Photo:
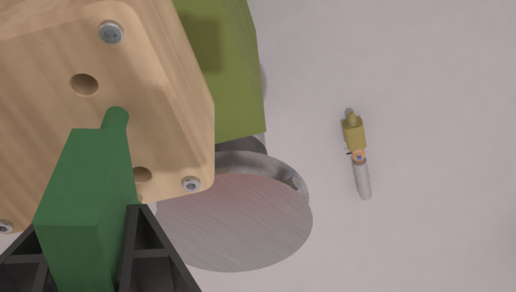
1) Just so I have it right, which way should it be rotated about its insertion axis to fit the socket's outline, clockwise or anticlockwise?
Anticlockwise
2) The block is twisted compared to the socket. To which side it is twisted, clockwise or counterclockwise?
Clockwise
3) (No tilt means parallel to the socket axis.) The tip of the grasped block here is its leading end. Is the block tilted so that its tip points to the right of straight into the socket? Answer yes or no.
yes
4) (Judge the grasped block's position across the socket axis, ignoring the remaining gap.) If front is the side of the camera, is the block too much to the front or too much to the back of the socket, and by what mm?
Too much to the back, 7 mm.
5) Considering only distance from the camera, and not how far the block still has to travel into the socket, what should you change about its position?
Move it closer to the camera
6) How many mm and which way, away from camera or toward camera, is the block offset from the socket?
7 mm away from the camera.
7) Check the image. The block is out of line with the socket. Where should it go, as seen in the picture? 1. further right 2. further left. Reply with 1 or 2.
2
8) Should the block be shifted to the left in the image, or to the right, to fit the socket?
It should be shifted to the left.
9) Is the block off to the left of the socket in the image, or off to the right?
It's off to the right.
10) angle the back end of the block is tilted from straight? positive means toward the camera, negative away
+2°
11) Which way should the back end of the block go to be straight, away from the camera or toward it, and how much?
Away from the camera, 2 degrees.
